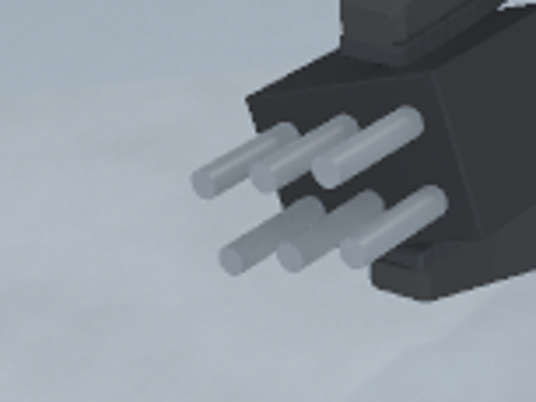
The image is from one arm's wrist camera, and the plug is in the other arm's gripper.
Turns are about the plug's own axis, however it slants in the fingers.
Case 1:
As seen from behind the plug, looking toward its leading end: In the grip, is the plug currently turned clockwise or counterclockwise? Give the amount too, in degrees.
17 deg clockwise
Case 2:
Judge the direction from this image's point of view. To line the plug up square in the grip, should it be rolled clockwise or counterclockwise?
Clockwise
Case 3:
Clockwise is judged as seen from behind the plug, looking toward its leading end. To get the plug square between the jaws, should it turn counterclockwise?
Yes
